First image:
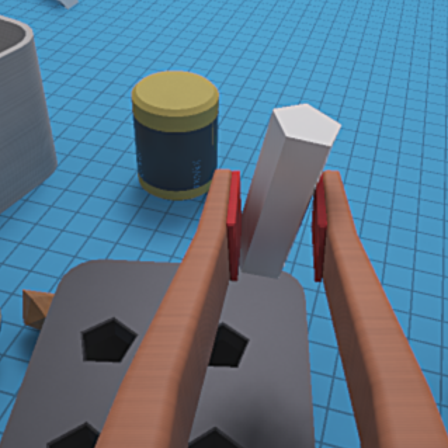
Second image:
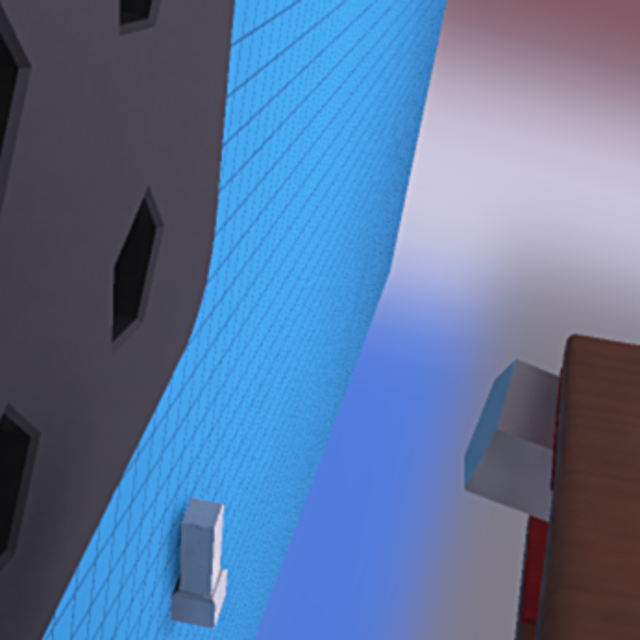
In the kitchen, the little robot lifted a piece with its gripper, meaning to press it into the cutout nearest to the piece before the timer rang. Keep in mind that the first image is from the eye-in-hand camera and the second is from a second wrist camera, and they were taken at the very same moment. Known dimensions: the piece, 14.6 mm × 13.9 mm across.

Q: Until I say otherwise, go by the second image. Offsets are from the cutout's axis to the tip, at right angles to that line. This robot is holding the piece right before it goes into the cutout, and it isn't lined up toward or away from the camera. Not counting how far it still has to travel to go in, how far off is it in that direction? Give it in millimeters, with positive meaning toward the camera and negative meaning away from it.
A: -5.9 mm
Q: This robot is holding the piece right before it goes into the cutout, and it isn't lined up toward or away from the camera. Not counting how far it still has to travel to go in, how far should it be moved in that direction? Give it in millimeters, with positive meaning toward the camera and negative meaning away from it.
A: +5.9 mm
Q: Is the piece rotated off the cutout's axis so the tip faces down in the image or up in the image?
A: Up
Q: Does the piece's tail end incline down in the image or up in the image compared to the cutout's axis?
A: Down
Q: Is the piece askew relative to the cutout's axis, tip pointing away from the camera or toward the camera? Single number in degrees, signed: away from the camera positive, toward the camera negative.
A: -5.4
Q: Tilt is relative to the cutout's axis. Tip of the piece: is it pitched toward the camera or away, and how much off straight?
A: Toward, 5.4°
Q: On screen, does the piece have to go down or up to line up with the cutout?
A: Up
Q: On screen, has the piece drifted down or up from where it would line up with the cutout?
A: Down
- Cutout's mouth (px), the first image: x=221, y=346
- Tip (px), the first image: x=260, y=256
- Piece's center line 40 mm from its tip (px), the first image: x=307, y=124
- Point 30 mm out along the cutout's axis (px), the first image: x=224, y=273
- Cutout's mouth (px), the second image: x=137, y=271
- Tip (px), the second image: x=486, y=422
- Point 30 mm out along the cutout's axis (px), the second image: x=444, y=346
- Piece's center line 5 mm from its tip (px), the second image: x=530, y=439
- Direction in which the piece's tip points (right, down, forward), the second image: [-0.90, -0.36, -0.25]
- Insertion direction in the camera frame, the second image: [-0.96, -0.22, -0.16]
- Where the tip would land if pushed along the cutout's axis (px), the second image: x=136, y=340
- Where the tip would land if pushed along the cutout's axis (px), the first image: x=252, y=345
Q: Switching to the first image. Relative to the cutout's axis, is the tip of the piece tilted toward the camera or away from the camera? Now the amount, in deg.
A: Away, 0.8°
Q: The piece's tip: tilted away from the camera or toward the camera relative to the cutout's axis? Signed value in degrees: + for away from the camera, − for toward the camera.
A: 0.8
